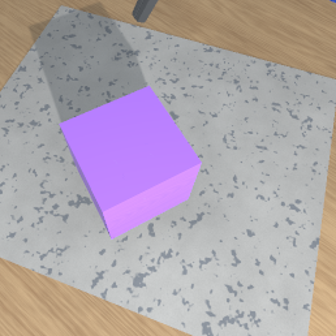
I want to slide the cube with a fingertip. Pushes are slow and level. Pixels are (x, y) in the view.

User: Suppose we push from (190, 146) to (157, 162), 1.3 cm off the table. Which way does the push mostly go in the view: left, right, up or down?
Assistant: left

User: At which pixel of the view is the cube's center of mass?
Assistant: (129, 165)

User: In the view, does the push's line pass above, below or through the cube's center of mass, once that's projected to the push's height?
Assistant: Through it

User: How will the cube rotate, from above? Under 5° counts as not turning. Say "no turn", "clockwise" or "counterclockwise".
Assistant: no turn
